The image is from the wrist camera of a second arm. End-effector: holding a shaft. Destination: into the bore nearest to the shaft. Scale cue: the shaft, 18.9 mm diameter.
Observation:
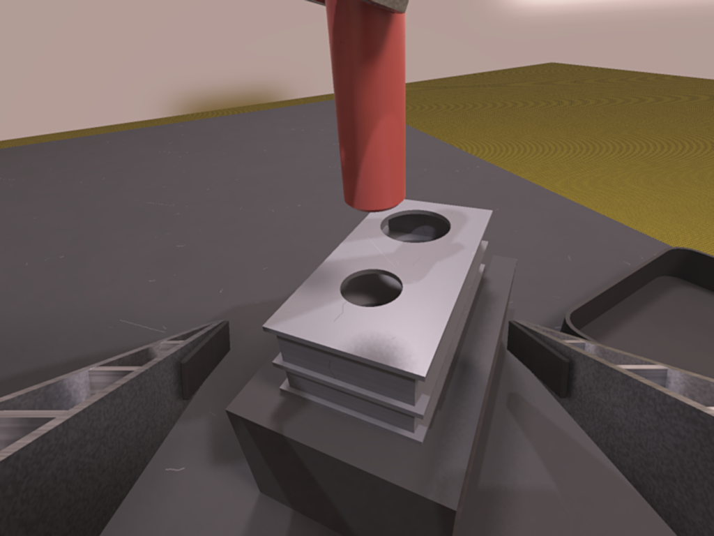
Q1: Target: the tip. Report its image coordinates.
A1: (374, 201)
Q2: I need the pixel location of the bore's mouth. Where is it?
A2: (371, 286)
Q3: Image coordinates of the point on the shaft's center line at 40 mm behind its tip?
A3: (367, 54)
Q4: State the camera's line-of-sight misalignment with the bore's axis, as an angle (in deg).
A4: 53 degrees
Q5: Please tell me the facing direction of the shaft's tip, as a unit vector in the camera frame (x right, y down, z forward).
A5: [0.07, 0.83, 0.56]
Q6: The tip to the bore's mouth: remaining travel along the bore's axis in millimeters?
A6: 39 mm
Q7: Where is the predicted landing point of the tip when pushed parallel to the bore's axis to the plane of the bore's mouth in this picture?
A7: (379, 298)
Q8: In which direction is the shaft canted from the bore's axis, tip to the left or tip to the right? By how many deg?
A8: 0 degrees
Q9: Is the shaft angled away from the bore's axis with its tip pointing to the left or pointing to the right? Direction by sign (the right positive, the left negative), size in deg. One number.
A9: 0
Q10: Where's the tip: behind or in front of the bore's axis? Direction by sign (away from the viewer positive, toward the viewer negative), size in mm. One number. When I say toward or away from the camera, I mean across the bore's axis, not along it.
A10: -8
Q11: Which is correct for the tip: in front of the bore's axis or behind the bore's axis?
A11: In front
